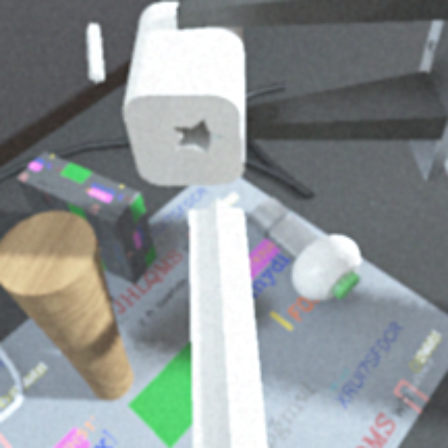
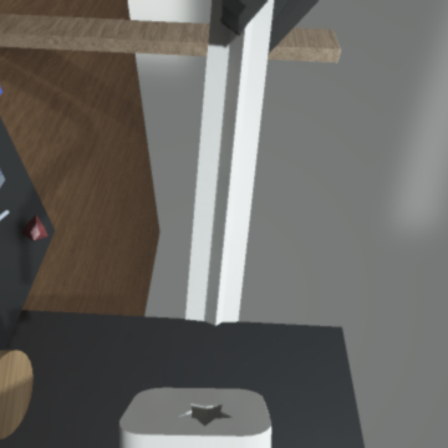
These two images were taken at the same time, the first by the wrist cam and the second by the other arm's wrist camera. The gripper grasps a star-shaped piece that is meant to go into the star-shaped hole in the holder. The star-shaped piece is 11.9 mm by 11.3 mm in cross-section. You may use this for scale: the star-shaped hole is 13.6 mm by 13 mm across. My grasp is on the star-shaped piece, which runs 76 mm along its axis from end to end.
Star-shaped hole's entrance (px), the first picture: (197,137)
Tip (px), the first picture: (216,216)
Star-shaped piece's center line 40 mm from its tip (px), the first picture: (226,388)
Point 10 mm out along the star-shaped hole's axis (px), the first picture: (195,167)
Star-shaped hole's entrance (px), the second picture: (205,413)
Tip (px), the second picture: (210,317)
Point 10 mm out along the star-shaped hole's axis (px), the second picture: (206,374)
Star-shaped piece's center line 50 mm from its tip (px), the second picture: (233,76)
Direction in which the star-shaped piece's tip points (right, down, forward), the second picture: [-0.09, 0.98, 0.19]
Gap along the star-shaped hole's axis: 25.2 mm
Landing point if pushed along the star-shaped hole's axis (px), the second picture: (209,423)
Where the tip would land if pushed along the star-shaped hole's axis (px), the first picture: (219,134)
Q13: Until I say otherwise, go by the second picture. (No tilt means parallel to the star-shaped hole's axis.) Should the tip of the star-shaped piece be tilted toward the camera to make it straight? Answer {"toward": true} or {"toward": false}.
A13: {"toward": true}
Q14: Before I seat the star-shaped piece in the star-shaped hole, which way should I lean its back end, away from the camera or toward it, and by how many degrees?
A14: Away from the camera, by 5.1 degrees.
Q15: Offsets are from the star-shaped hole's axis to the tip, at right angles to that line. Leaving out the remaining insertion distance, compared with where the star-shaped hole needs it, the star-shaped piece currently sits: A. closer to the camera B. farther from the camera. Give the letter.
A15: A
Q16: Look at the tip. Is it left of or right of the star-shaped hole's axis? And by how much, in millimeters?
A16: Right, 1.0 mm
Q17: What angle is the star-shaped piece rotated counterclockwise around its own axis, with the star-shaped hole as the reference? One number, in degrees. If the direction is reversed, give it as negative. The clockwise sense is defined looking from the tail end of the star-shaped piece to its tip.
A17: 12.1
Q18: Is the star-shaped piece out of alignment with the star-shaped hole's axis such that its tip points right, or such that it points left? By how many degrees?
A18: Left, 5.0 degrees
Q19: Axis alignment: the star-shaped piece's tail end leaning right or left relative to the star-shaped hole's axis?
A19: Right
